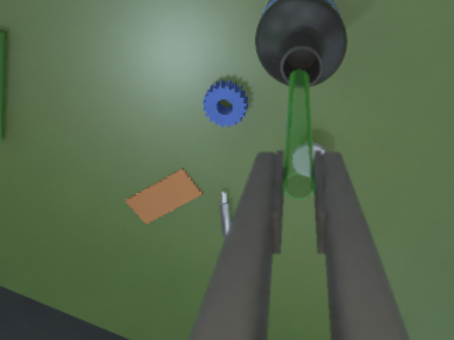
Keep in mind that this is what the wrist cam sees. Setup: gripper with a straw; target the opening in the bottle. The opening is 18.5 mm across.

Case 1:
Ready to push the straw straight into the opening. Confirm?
Yes. It's lined up and straight, so push it straight in.
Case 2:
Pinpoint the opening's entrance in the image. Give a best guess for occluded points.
[301, 67]
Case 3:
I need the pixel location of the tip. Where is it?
[299, 79]
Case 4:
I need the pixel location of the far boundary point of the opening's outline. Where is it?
[301, 85]
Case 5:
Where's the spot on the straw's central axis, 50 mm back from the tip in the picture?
[299, 123]
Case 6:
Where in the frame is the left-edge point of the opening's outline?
[283, 68]
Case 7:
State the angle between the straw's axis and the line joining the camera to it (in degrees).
18 deg
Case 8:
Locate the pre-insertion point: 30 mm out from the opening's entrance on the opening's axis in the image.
[302, 87]
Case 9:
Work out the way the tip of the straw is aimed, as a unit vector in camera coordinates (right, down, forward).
[0.00, -0.50, 0.87]
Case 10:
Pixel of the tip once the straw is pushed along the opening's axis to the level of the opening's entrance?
[299, 62]
